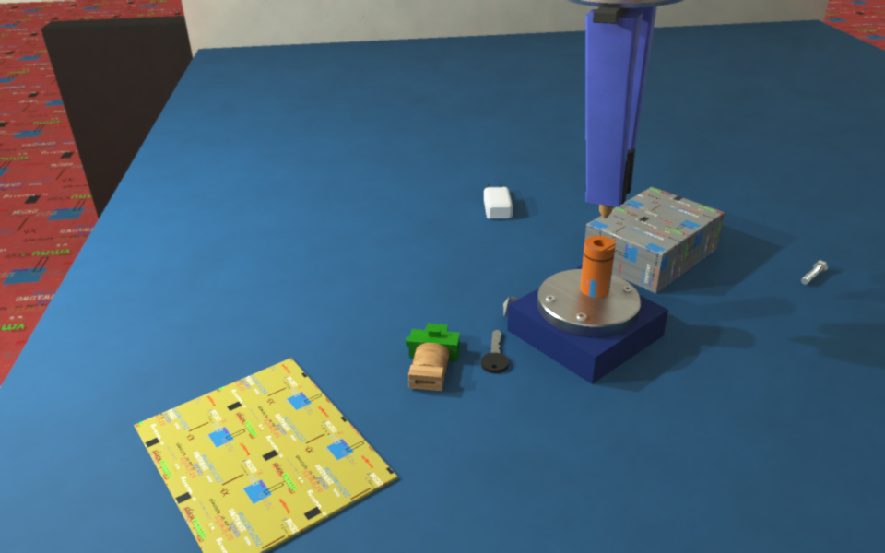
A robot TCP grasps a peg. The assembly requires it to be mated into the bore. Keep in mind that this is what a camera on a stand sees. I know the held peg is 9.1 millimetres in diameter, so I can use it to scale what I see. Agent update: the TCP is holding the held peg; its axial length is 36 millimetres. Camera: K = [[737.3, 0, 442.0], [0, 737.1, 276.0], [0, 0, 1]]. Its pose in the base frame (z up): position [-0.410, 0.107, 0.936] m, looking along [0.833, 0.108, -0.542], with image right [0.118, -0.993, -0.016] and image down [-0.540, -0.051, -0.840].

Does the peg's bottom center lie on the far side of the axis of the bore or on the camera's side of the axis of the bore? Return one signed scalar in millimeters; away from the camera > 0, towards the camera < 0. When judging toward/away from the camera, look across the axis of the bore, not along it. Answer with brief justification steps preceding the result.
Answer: Bottom at (605, 217), bore at (600, 243)
Gap along the axis ≈ 19.5 mm
Pushed straight in, it lands at (602, 241)
Its miss has a component of 1.6 px away from the camera
Scale that way ≈ 0.7 px/mm
Offset = 1.6 / 0.7 = 2.3 mm
Answer: +2.3
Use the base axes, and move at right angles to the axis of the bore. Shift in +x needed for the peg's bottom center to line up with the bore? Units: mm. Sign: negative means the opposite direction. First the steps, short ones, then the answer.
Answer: Move right ≈ -1.4 mm, along [-0.12, -0.99, 0.00]
Move away from the camera ≈ -2.3 mm, along [0.99, -0.12, 0.00]
x: -1.4 × -0.12 + -2.3 × 0.99 = -2.1 mm
Answer: -2.1
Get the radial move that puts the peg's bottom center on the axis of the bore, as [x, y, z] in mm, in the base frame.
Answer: [-2.1, 1.7, 0.0]
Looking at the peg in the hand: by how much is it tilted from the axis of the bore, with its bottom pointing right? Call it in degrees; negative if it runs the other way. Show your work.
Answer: Bottom at (605, 217)
10 mm back along its center line: (606, 204)
If it were straight, that would be at (606, 204)
The difference has a component of 0.5 px left
At about 1.48 px/mm, that's 0.5 / 1.48 = 0.3 mm
Its top leans asin(0.3 / 10) = 2° that way, so its bottom points right
Answer: +2
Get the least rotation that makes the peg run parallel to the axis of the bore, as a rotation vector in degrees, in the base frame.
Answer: [2, -1, 0]
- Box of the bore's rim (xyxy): [593, 239, 607, 246]
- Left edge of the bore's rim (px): (593, 242)
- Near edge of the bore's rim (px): (599, 246)
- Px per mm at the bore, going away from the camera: 0.7
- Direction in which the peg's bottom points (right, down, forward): [0.04, 0.85, 0.53]
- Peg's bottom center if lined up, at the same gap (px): (603, 218)
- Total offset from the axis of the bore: 2.7 mm
